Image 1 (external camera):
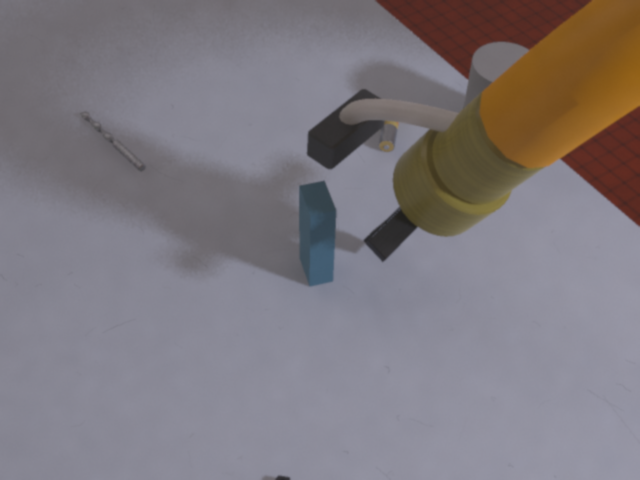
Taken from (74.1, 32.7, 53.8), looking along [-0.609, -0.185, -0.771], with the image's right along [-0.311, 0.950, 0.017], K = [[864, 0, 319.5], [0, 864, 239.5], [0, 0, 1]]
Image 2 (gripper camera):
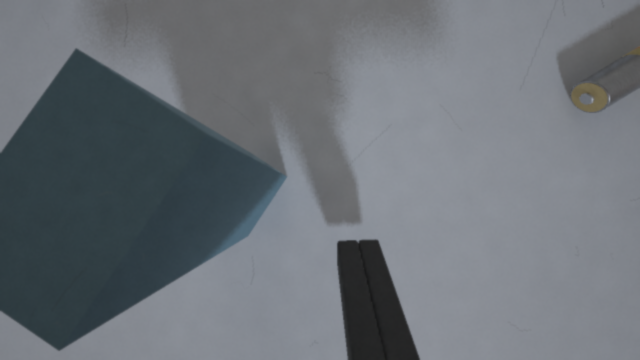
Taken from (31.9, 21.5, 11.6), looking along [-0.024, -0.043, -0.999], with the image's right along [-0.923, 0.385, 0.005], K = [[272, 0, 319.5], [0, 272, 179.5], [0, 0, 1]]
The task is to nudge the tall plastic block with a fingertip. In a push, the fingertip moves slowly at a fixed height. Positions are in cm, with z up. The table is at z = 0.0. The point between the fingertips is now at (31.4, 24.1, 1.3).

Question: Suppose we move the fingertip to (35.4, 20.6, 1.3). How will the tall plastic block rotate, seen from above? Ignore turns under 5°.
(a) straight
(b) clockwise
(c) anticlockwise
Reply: b

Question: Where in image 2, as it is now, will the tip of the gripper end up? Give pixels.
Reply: (220, 207)

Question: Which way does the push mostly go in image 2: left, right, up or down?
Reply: left
